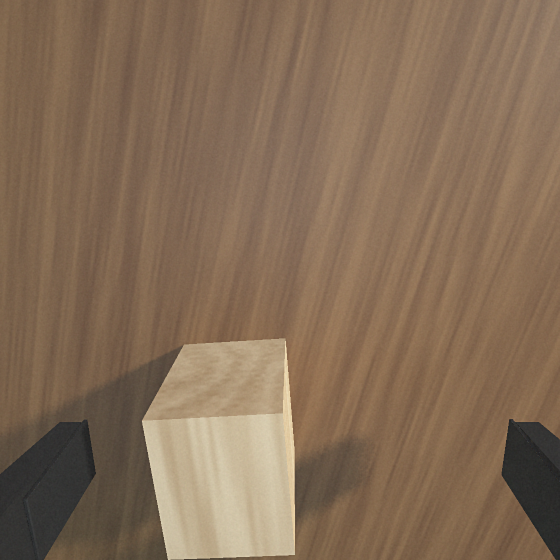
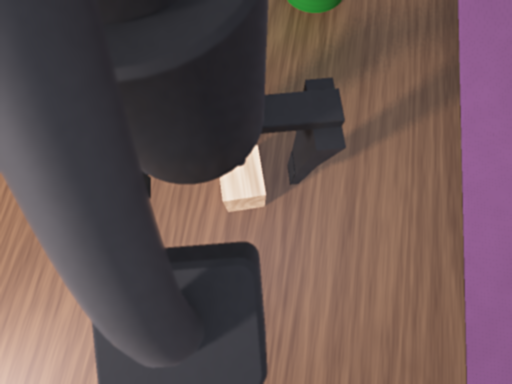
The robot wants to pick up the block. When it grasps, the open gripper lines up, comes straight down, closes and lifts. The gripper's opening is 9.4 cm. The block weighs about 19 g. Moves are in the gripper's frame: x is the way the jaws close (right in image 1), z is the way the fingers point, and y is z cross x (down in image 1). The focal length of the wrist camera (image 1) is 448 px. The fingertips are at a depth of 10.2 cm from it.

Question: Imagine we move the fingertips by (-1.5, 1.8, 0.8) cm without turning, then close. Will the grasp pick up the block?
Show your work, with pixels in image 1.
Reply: Open fingertips: (56, 487) and (420, 489)
Their height above the table: 1.4 cm
Way in: clear.
The fingers overlap it by 2.1 cm from their tips.
Width at the pads: 2.6 cm
Once gripped, the pads press on it head-on.
Weight: about 19 g
Center of mass: (233, 437), 1.6 cm horizontally from the middle of where it's gripped
The pads can hold that.
Answer: Yes
